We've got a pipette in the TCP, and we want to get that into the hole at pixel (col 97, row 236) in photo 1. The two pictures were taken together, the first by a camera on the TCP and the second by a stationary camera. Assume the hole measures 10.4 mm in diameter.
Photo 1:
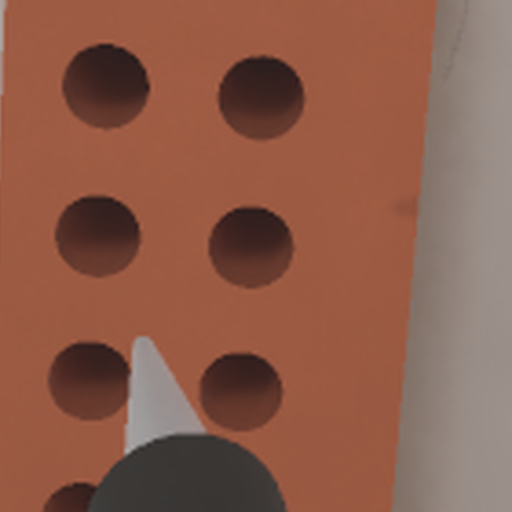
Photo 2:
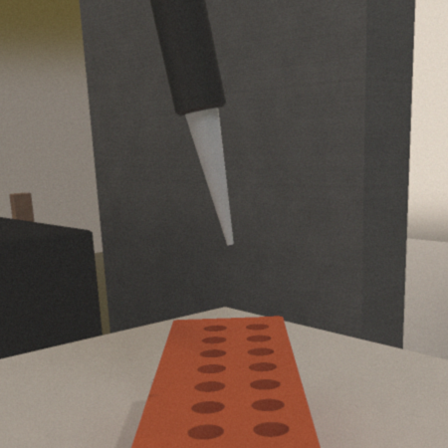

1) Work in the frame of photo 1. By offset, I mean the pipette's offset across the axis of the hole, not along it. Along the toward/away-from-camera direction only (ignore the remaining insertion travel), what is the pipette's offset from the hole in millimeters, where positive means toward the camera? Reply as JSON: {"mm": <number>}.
{"mm": 6.5}

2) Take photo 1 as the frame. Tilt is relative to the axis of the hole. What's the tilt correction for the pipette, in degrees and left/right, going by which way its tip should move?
9° right

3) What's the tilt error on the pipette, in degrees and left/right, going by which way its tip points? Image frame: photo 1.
9° left

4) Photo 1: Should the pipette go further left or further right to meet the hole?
left
